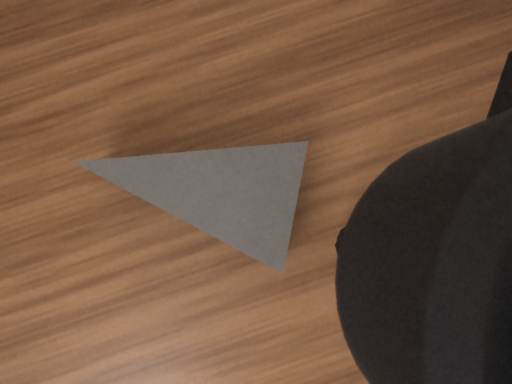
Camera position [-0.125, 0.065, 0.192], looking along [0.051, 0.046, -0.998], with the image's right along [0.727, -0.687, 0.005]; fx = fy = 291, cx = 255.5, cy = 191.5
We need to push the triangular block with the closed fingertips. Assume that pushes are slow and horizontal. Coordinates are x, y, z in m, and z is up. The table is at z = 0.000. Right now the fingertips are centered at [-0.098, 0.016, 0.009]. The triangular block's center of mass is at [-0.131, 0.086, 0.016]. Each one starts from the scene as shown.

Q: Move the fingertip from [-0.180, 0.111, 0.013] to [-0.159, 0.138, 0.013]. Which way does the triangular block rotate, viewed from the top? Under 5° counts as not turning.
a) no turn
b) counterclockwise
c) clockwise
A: c

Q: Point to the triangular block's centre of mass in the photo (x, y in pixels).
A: [224, 193]

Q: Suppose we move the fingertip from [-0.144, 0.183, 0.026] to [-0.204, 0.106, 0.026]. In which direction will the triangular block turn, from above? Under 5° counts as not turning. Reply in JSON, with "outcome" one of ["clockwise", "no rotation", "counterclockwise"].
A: {"outcome": "counterclockwise"}

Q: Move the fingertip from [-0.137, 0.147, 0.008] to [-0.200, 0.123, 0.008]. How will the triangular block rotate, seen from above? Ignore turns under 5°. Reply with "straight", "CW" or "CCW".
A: CCW

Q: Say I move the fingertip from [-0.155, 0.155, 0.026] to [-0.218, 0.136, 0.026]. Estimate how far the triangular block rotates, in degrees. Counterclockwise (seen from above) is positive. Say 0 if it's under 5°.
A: 13

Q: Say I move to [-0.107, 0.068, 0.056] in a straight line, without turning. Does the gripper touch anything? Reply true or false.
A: false

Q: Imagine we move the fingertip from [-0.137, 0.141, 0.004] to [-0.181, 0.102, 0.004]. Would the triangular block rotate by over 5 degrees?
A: Yes.

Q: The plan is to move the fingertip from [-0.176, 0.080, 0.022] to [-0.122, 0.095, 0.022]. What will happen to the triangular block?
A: It slides, and turns clockwise by about 20° (seen from above).

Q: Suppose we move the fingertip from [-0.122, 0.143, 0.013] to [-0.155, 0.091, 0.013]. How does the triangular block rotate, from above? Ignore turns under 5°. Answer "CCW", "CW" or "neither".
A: CCW

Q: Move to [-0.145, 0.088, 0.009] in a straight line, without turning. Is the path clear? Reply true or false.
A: false

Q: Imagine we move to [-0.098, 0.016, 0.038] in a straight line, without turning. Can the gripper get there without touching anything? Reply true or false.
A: true

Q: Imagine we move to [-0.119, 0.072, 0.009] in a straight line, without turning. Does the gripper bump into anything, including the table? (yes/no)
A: yes
